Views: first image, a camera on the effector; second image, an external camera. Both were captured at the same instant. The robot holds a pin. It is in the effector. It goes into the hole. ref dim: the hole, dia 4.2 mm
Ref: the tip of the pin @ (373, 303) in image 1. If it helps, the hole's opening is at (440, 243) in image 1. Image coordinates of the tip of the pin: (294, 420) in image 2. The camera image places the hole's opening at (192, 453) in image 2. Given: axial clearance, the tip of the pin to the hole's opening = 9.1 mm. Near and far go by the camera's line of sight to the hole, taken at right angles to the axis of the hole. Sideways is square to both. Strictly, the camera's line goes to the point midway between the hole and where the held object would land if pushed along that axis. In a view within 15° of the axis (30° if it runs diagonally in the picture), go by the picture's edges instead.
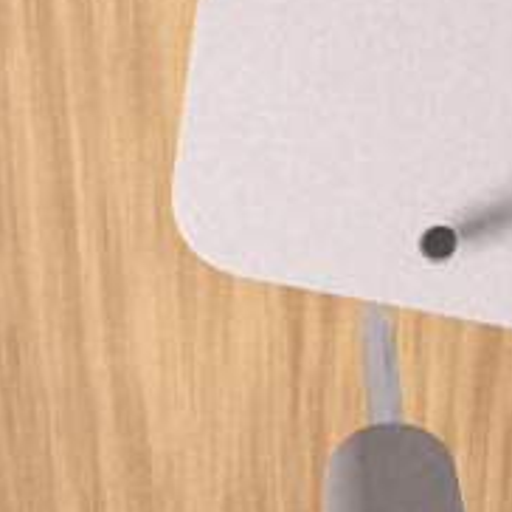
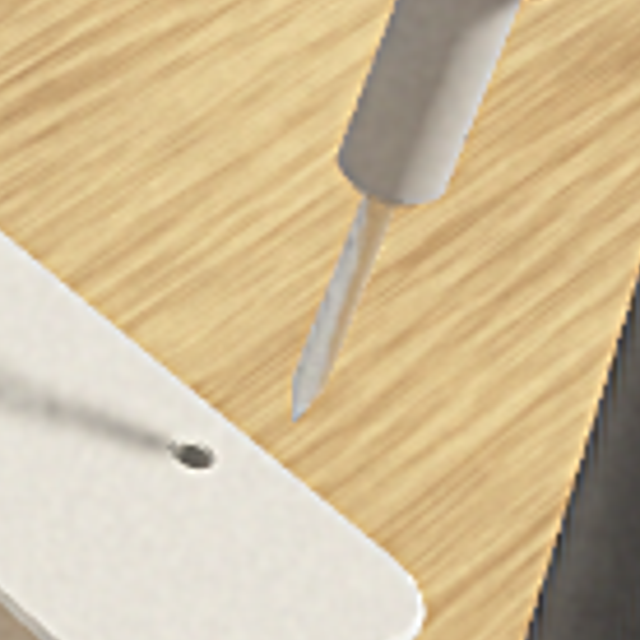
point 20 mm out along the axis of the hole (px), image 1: (441, 310)
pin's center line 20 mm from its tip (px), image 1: (381, 392)
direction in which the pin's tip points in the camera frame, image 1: [-0.08, -0.40, 0.92]
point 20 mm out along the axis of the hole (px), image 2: (251, 330)
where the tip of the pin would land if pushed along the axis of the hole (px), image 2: (266, 475)
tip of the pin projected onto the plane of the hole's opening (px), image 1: (376, 274)
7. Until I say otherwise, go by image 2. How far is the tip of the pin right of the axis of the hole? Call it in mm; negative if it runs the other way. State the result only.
+8.3
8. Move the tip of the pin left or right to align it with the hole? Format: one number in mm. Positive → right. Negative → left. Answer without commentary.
-8.3
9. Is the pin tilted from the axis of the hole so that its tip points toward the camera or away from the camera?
toward
